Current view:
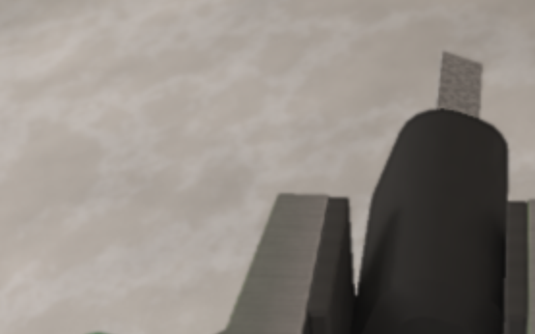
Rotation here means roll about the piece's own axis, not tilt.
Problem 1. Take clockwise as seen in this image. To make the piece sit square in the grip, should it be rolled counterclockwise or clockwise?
counterclockwise

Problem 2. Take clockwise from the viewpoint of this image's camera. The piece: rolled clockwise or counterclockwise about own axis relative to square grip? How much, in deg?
20 degrees clockwise

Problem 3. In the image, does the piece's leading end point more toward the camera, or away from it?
away

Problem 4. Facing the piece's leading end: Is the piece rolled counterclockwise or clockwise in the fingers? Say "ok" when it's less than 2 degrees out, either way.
counterclockwise
